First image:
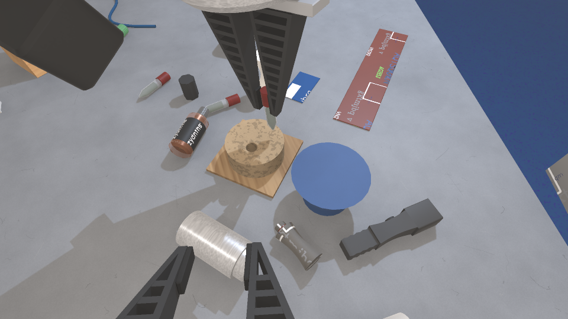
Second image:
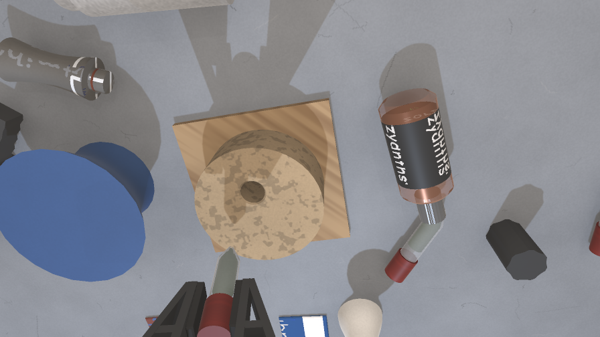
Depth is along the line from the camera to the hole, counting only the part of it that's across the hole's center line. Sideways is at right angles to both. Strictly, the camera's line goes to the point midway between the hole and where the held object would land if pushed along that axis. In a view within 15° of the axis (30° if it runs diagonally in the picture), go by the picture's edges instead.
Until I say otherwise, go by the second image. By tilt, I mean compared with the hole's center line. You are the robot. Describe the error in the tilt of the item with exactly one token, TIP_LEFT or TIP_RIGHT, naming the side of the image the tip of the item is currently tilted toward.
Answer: TIP_LEFT

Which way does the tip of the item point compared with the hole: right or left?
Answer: Left

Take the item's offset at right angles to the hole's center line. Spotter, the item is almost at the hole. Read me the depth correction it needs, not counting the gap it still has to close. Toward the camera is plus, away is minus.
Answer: +21 mm

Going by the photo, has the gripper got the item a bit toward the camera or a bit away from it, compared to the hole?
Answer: A bit away from the camera, 21 mm.

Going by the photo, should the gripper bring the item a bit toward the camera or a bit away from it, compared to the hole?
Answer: A bit toward the camera, 21 mm.
